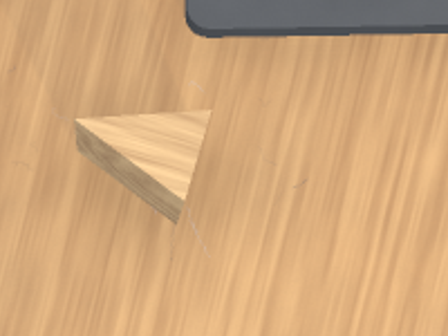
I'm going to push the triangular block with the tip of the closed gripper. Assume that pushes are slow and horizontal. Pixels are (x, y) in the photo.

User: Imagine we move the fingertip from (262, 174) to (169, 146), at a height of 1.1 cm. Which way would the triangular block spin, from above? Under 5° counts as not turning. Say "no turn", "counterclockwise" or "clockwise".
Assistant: counterclockwise
